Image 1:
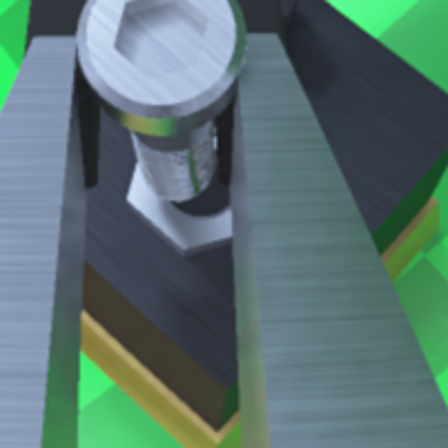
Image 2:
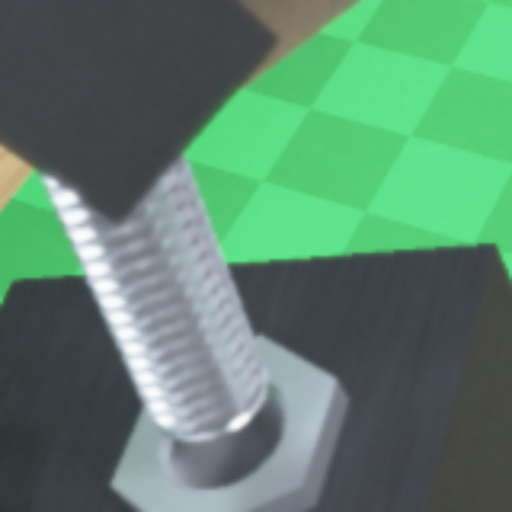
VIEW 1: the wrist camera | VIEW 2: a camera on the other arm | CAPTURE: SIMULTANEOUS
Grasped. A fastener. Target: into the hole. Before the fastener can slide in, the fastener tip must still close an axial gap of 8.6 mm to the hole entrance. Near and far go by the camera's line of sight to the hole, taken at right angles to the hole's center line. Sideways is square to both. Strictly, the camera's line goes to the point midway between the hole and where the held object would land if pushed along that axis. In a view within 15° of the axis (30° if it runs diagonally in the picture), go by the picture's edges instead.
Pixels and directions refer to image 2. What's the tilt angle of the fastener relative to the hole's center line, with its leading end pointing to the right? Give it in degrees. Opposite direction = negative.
-10
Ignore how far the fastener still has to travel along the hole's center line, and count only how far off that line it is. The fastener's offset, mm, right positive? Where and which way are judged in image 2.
1 mm
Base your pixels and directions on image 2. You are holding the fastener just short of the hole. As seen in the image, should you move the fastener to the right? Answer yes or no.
No
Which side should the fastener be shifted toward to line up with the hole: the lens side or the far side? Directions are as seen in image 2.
the far side
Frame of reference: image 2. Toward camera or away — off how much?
4 mm toward the camera.
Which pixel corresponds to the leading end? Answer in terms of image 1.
[177, 166]
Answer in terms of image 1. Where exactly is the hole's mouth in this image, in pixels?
[201, 179]
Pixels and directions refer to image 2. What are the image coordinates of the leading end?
[210, 398]
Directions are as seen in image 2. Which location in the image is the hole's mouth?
[222, 432]
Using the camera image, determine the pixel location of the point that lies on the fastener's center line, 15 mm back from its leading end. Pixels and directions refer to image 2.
[162, 284]
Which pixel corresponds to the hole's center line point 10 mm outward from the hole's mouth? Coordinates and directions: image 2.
[178, 372]
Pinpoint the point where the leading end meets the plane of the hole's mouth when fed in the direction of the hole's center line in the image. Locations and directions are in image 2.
[247, 450]
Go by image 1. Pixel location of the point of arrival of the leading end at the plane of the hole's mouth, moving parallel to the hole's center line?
[176, 185]
